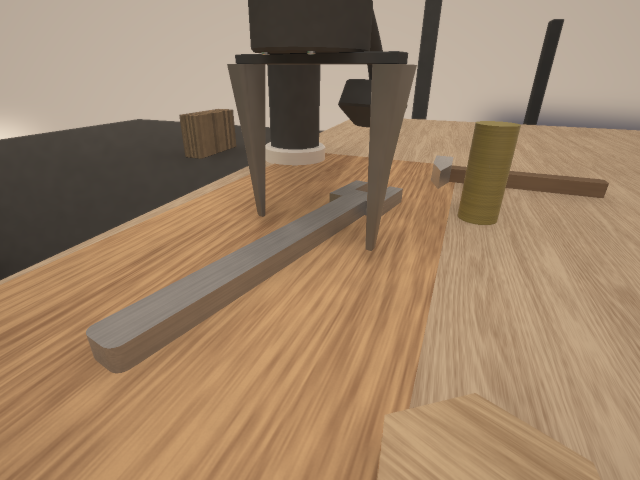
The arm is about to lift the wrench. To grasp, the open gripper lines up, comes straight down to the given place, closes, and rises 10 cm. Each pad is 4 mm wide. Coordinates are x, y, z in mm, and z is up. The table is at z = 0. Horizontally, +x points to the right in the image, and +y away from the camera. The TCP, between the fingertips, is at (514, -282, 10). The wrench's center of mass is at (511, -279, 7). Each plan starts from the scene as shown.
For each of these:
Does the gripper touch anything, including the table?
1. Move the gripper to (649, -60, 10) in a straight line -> Yes
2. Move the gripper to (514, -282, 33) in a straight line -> No
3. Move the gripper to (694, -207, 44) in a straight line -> No
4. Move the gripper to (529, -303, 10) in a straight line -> No
